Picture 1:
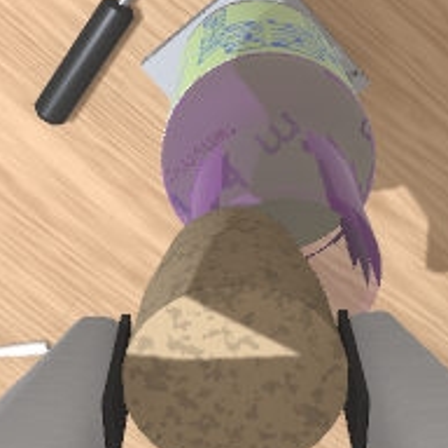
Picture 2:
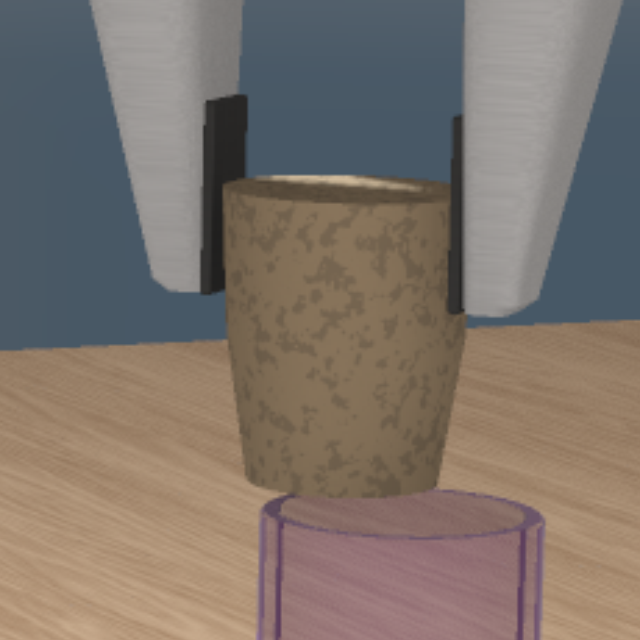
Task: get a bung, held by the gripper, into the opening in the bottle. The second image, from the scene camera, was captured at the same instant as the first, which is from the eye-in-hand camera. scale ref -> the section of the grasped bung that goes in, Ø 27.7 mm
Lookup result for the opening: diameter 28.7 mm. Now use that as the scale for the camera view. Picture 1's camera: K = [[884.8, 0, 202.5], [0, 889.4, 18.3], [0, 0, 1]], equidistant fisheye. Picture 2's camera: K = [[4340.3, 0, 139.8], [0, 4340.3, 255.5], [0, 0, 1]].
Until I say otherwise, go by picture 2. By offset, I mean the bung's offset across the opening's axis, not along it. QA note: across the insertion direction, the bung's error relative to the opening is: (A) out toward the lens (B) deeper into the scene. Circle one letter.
B
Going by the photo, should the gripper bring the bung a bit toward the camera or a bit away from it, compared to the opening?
A bit toward the camera, 5.6 mm.
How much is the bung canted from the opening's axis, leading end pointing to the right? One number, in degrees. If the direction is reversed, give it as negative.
0
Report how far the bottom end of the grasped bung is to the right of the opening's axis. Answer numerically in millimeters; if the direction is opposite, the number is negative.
-7.1
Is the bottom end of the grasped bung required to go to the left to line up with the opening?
No
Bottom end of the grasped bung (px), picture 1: (233, 270)
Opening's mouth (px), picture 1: (285, 277)
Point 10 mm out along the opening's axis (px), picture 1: (289, 305)
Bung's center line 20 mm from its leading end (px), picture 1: (234, 331)
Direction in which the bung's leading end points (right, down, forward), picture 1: [0.02, -0.17, 0.98]
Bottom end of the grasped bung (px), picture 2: (341, 480)
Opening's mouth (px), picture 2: (402, 512)
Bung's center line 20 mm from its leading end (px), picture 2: (346, 310)
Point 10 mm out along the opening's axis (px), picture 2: (404, 426)
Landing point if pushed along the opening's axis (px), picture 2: (341, 501)
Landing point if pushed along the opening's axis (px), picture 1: (233, 263)
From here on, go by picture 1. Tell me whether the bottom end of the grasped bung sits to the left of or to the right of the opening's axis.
Left
